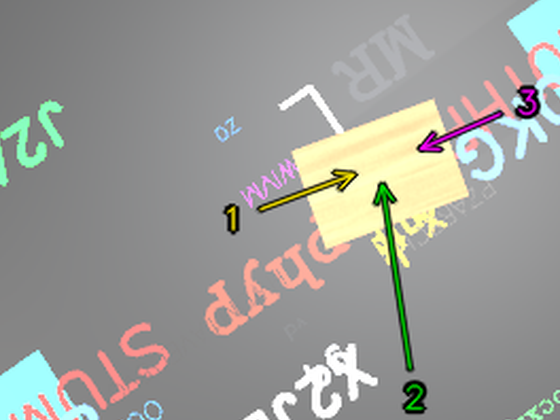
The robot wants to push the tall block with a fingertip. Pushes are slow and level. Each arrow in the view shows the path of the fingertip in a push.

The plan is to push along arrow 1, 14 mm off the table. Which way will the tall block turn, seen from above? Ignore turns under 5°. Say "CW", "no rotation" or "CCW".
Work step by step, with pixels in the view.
The push goes from (260, 209) to (353, 174).
In the view, it goes mostly right.
The center of mass is at (380, 167).
The push's line passes through the center of mass.
Pushing right, through the center of mass, slides it with almost no turn.
Answer: no rotation
